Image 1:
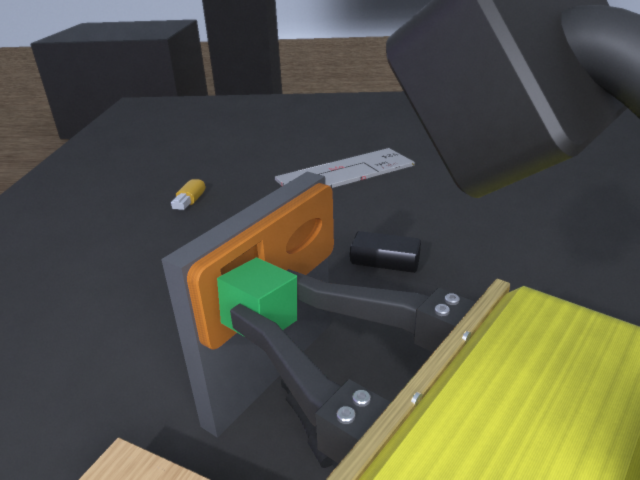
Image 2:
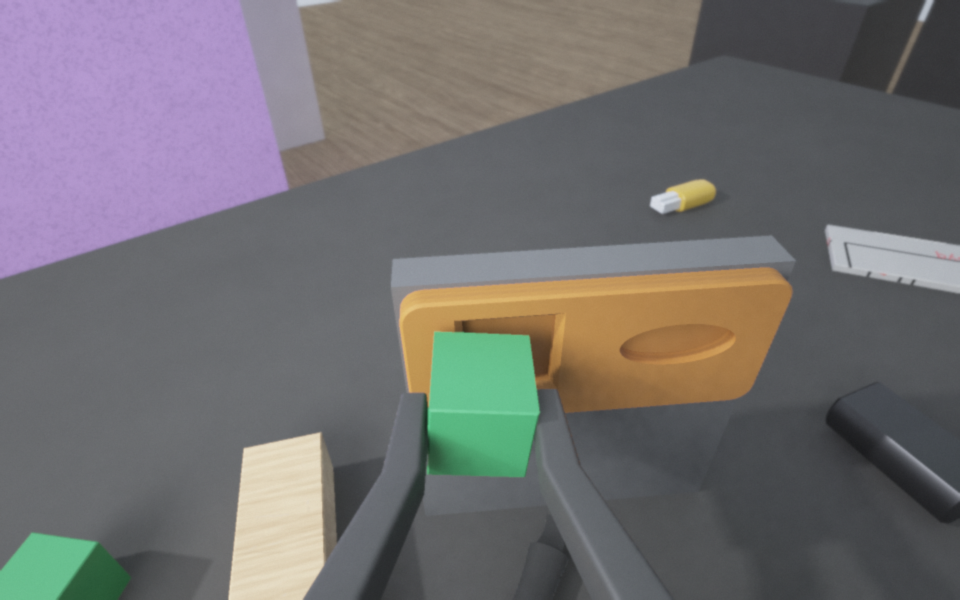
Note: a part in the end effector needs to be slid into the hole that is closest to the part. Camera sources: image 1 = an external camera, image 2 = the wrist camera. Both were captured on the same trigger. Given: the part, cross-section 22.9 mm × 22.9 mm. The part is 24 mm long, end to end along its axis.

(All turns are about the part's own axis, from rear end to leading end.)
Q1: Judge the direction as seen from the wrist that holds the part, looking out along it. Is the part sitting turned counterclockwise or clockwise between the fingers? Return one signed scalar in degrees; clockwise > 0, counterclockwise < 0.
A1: 5
